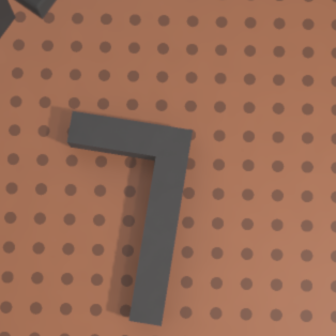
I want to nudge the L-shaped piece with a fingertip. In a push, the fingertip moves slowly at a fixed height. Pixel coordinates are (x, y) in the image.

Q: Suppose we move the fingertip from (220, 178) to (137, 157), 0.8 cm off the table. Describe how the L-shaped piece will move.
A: It slides, and turns counterclockwise by about 30° (seen from above).
